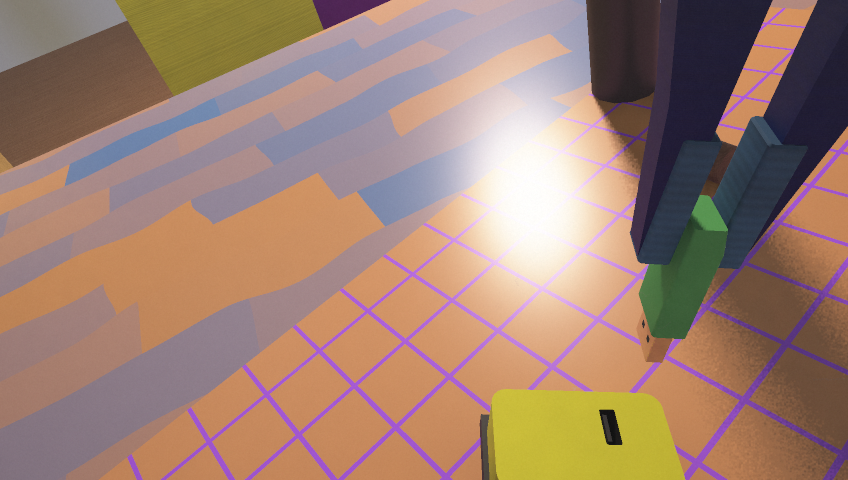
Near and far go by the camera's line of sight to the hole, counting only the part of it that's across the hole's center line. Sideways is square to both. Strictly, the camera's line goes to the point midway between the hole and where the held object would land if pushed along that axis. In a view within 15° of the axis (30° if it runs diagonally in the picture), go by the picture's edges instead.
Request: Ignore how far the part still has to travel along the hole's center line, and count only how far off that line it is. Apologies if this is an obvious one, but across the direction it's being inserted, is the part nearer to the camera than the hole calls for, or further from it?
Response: further
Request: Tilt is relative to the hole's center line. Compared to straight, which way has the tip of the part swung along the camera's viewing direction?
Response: Toward the camera
